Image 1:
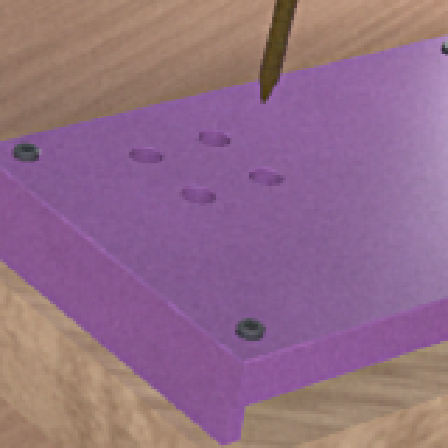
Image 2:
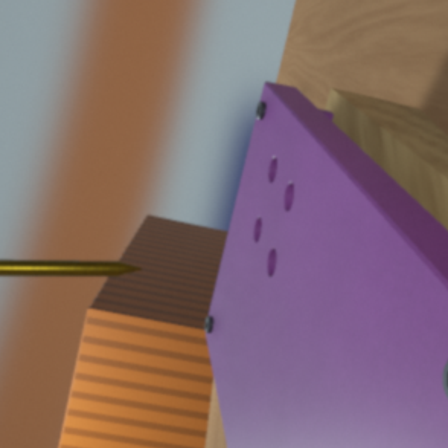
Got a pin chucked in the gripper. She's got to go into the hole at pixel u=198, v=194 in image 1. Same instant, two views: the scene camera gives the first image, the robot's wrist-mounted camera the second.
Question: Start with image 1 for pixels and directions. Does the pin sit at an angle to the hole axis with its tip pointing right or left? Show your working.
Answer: Tip at (263, 103)
10 mm back along its center line: (276, 44)
If it were straight, that would be at (273, 41)
The difference has a component of 4.0 px right
At about 7.13 px/mm, that's 4.0 / 7.13 = 0.6 mm
Its tail end leans asin(0.6 / 10) = 3° that way, so its tip points left
Answer: Left
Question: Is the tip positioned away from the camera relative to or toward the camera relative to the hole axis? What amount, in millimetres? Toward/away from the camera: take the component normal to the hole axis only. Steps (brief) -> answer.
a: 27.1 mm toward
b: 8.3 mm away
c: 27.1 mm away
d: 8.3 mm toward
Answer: Image 1: tip at (263, 103), hole at (198, 194)
Image 2: tip at (141, 269), hole at (257, 229)
Let g be the gap along the axis, d the offset away from image 1's camera, and s the offset to the right in image 1
s ≈ 7.2 mm
In image 1 it looks 14.0 mm out along the axis: 0.87 g + 0.49 d = 14.0
In image 2 it looks 21.2 mm out along the axis: 0.96 g - 0.25 d - 0.11 s = 21.2
Solving: g = 20.8 mm, d = -8.3 mm
Answer: d
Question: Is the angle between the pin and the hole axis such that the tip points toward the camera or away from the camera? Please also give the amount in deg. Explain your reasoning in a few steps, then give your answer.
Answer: If it were straight, the pin would be seen about 63° from end-on
It's seen about 59° from end-on
Its tail end leans 63 - 59 = 4° toward the camera, so its tip points away from the camera
Answer: 4 degrees away
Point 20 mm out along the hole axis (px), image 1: (216, 73)
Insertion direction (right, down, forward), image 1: [-0.17, 0.88, 0.44]
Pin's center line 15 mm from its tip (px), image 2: (58, 268)
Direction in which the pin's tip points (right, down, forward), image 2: [0.95, 0.08, 0.31]
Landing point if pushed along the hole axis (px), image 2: (245, 277)
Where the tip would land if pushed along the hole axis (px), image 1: (242, 229)
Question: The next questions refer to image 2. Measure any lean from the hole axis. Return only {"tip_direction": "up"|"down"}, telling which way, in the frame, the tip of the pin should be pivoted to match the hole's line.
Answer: {"tip_direction": "down"}
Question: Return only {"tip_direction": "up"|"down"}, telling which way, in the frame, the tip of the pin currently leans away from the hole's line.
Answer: {"tip_direction": "up"}
